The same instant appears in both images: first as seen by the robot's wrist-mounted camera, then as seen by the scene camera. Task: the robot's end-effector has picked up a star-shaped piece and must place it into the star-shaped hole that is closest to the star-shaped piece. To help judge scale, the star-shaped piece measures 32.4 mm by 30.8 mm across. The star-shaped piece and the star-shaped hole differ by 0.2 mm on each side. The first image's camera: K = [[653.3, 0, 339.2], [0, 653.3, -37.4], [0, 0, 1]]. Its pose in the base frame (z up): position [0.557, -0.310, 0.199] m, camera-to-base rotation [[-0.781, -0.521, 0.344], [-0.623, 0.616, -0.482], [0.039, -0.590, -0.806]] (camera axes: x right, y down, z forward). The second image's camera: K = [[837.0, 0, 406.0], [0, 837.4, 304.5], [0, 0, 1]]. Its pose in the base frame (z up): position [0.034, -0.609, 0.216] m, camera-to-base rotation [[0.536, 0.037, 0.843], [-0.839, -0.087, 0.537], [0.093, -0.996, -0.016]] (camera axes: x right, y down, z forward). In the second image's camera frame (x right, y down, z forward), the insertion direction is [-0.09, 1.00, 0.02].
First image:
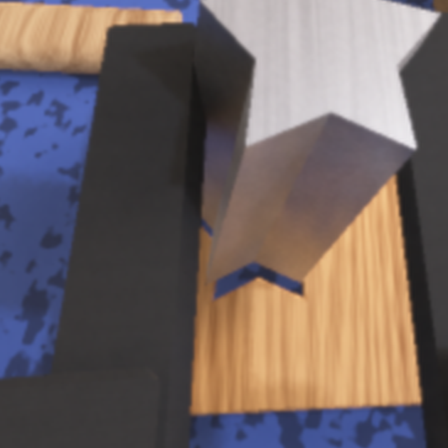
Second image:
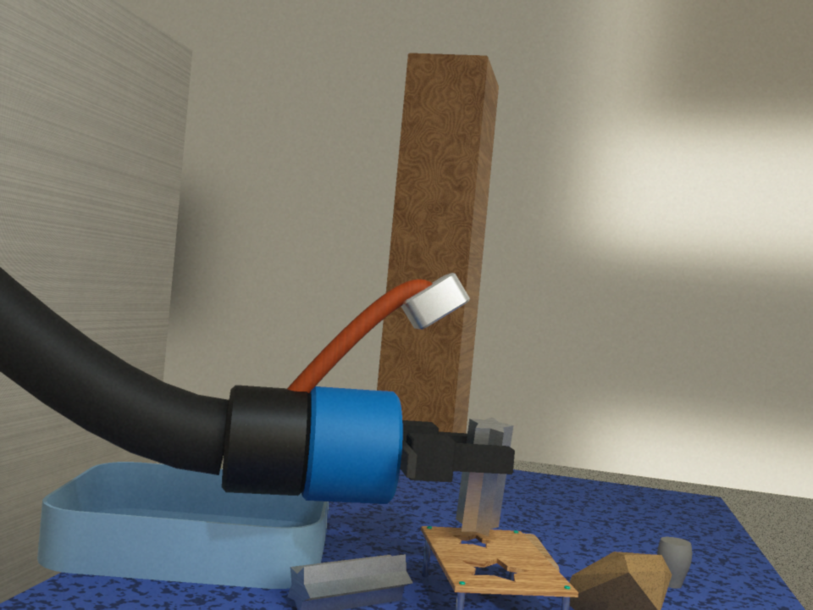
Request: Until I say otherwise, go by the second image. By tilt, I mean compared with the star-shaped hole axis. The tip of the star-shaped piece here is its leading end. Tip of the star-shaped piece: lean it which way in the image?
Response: Right

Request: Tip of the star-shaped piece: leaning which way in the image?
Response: Left

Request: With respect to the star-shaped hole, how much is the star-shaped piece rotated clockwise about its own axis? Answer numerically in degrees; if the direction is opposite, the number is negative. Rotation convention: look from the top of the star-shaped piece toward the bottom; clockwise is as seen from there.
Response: -1

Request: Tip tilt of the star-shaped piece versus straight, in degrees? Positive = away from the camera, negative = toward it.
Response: +10°
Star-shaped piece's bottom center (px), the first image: (254, 216)
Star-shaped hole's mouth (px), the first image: (259, 233)
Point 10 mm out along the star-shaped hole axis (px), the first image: (256, 221)
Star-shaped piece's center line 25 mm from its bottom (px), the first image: (269, 180)
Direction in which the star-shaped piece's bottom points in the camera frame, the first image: [-0.22, 0.58, 0.78]
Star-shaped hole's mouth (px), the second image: (474, 540)
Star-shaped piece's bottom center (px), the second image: (476, 526)
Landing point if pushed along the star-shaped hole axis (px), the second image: (475, 540)
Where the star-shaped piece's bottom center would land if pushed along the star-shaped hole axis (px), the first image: (257, 228)
